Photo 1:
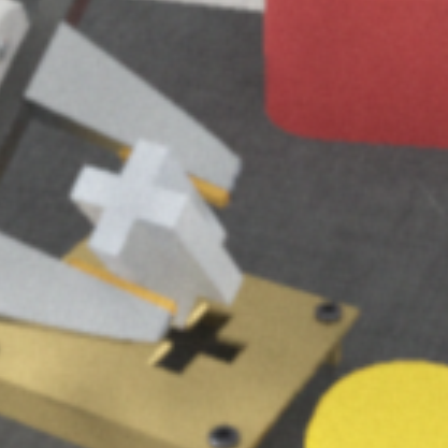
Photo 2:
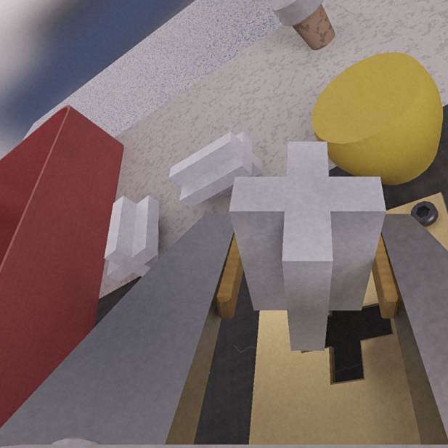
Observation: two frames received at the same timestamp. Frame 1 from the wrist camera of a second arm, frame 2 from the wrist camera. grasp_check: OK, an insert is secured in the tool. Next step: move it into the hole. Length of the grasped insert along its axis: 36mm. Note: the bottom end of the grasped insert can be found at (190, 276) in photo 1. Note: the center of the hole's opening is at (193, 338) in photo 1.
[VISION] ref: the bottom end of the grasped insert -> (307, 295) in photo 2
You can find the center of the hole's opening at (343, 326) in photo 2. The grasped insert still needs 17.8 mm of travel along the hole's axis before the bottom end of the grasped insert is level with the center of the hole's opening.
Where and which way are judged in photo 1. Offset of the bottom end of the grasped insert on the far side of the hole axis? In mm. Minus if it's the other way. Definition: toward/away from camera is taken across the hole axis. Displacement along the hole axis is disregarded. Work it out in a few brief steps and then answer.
Photo 1: tip at (190, 276), hole at (193, 338)
Photo 2: tip at (307, 295), hole at (343, 326)
Let g be the gap along the axis, d the offset away from photo 1's camera, and s the offset to the right in photo 1
s ≈ 0.6 mm
In photo 1 it looks 13.3 mm out along the axis: 0.78 g + 0.62 d = 13.3
In photo 2 it looks -1.2 mm across the axis (down is positive): 0.96 d - 0.28 s = -1.2
Solving: g = 17.9 mm, d = -1.1 mm
Answer: -1.1
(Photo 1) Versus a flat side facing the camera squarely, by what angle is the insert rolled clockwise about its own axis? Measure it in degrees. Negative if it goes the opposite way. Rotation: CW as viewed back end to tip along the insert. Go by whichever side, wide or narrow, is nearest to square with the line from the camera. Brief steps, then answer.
Across its tip, its midline runs from (168, 323) to (212, 230)
Square to the camera, that would run from (149, 309) to (232, 243)
So it's rolled about 30° anticlockwise
Answer: -30
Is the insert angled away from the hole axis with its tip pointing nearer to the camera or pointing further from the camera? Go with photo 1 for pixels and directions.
further
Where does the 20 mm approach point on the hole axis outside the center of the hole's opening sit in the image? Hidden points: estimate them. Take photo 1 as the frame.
(186, 265)
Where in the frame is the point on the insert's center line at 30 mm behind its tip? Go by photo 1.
(139, 211)
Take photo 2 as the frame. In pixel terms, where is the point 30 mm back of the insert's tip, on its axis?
(307, 215)
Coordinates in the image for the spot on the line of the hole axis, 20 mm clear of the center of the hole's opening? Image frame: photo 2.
(300, 297)
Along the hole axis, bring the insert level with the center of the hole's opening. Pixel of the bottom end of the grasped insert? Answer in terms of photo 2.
(345, 321)
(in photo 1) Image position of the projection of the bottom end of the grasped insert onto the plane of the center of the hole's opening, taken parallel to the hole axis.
(196, 340)
